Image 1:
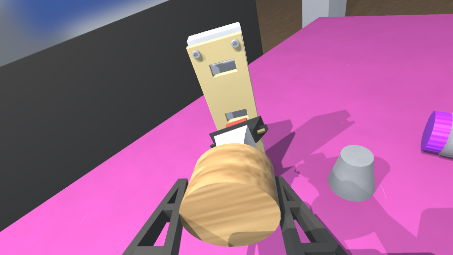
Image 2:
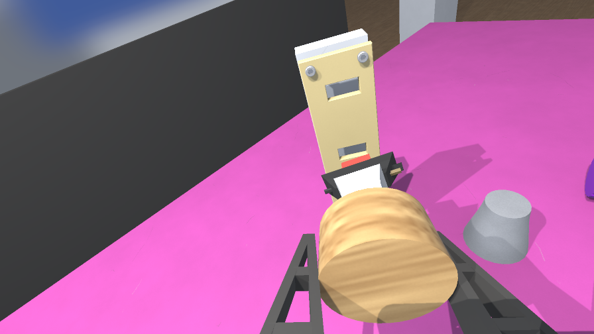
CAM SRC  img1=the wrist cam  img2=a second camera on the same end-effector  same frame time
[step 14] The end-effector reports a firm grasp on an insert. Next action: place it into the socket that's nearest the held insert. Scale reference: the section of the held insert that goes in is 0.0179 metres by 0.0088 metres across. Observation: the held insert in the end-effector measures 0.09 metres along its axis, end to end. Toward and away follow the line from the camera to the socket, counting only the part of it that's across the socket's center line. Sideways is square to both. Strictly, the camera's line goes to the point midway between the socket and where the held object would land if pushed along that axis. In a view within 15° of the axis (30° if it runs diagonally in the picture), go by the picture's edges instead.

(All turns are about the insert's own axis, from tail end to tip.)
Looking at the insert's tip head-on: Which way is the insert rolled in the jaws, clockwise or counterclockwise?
Clockwise

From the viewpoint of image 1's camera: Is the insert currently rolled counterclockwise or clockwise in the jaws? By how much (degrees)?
Counterclockwise, 22.9 degrees

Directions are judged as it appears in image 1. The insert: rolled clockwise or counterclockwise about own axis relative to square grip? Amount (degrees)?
Counterclockwise, 22.9 degrees
